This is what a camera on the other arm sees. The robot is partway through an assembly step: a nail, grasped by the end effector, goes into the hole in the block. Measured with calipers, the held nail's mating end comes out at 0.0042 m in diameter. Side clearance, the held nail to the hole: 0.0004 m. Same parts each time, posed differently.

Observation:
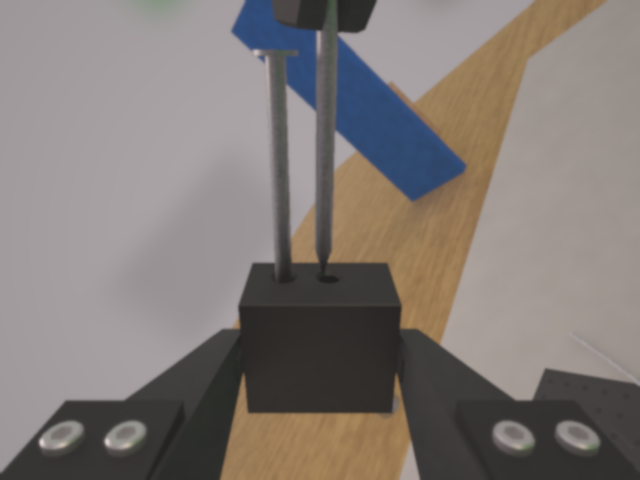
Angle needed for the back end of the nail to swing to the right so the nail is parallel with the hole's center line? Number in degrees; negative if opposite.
-1
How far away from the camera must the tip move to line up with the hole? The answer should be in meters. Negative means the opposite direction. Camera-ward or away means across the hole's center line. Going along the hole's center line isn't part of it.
0.0009
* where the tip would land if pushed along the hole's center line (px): (323, 278)
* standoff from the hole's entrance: 0.0017 m

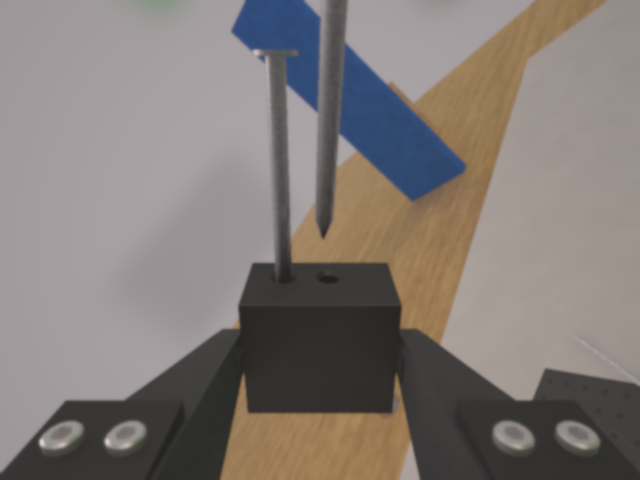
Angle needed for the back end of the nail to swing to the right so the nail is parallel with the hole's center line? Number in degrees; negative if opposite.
-2
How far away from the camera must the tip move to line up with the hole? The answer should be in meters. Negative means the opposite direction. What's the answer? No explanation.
0.0013
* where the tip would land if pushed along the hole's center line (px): (323, 279)
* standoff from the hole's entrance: 0.0108 m

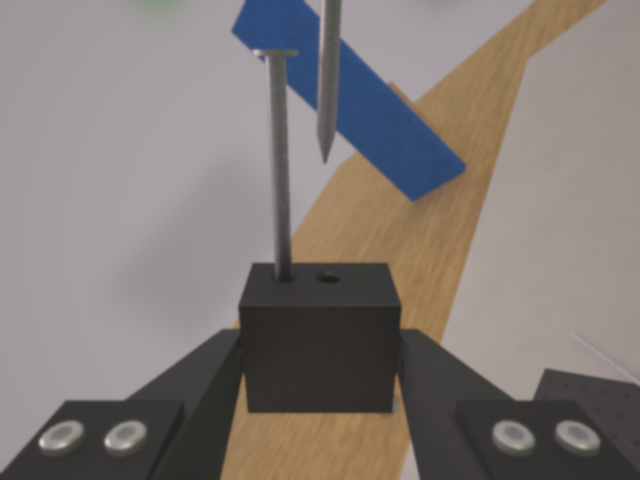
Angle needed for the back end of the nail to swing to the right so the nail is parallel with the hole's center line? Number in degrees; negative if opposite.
-2
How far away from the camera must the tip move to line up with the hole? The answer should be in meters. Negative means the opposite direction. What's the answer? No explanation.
-0.0003
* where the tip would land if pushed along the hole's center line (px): (324, 275)
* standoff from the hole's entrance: 0.0283 m

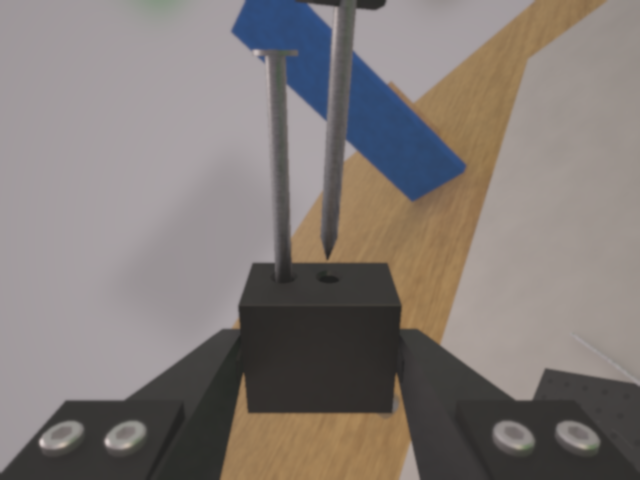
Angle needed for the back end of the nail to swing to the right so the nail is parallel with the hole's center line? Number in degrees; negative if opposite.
-3
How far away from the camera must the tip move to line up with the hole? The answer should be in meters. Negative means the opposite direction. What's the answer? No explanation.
0.0011
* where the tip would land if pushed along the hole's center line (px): (327, 278)
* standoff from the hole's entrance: 0.0052 m

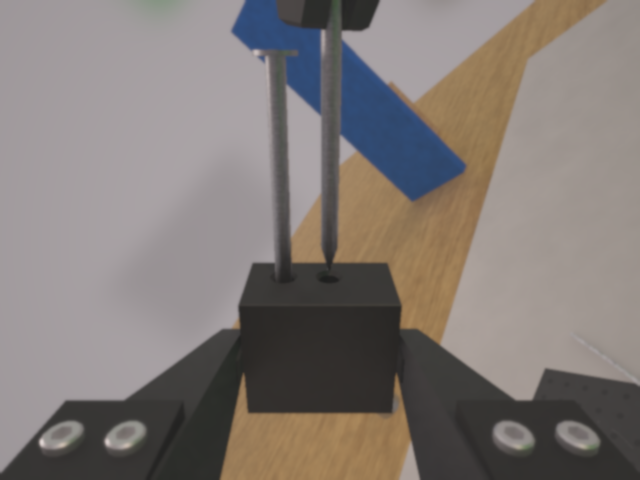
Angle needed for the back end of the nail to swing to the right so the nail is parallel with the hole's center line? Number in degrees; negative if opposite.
0
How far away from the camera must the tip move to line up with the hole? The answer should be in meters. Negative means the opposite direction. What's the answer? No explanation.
0.0000
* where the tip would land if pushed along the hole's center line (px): (329, 276)
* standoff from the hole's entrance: 0.0019 m
